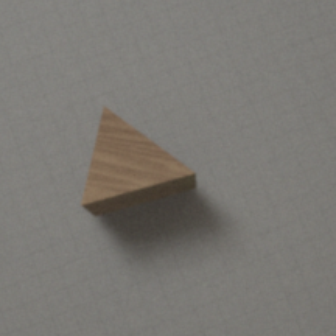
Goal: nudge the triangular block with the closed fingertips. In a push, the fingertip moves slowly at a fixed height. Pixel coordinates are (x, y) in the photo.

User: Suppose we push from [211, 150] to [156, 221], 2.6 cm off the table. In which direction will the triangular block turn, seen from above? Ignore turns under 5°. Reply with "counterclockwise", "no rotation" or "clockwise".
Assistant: clockwise

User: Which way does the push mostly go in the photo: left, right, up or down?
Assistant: down
